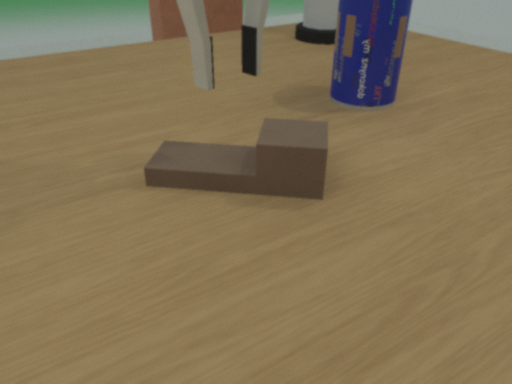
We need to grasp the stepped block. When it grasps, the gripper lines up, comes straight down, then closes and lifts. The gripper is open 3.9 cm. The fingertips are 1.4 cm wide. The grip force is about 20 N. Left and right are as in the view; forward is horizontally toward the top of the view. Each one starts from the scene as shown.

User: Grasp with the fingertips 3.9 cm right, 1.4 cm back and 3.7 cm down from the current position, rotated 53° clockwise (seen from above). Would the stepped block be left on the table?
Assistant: Yes.

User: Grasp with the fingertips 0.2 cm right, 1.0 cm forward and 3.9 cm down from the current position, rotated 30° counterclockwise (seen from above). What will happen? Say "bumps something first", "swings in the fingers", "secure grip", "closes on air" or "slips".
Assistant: closes on air

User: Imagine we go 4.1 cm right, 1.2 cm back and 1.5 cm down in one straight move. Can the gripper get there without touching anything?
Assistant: Yes.

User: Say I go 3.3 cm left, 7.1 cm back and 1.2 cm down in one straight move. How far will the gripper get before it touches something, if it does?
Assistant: All the way
